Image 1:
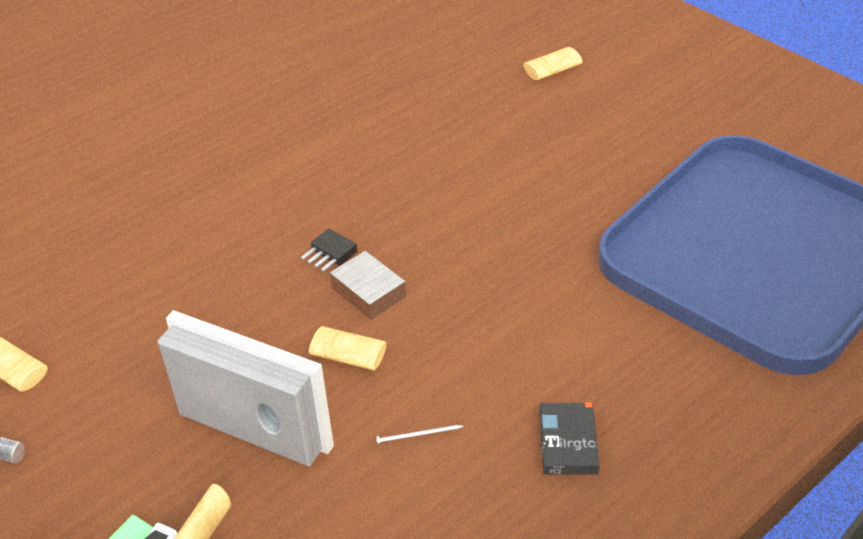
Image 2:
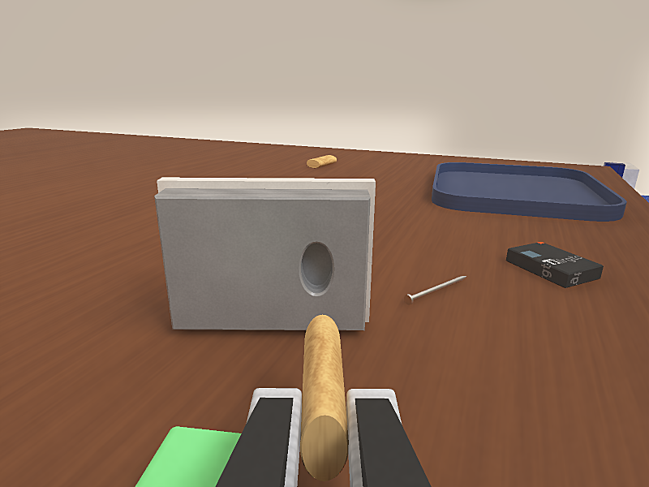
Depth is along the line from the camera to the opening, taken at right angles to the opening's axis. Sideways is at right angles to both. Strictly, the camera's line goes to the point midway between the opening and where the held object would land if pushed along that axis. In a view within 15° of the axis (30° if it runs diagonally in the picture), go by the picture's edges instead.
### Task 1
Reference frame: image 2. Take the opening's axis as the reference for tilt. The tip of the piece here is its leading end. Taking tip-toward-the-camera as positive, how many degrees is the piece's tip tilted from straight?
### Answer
2 degrees

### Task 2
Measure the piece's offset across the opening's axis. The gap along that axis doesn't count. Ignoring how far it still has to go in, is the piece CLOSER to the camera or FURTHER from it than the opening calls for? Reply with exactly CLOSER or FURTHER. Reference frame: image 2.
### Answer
FURTHER

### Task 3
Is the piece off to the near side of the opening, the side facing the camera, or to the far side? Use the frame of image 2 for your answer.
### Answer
far

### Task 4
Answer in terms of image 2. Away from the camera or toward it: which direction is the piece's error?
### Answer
Away from the camera.

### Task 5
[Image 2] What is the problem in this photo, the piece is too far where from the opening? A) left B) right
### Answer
B

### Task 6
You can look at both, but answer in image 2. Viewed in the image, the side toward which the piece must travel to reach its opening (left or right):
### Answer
Left

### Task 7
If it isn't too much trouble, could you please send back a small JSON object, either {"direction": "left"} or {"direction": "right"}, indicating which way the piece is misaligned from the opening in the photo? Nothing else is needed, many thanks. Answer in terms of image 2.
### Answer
{"direction": "right"}
